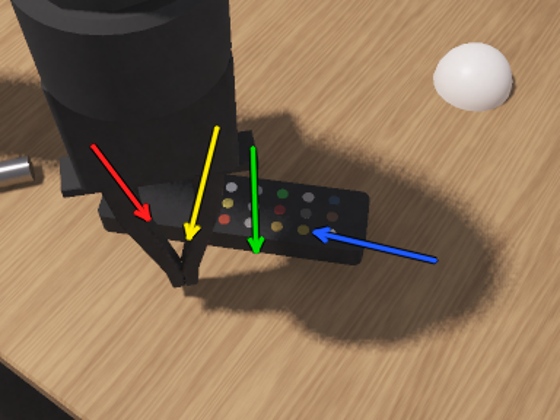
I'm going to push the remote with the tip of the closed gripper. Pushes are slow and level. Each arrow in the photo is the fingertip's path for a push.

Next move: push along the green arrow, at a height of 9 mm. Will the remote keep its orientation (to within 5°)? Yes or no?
No

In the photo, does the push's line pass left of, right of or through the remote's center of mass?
Right of it

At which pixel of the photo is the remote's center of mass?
(234, 211)

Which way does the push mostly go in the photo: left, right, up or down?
down

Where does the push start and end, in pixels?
From (252, 148) to (256, 250)
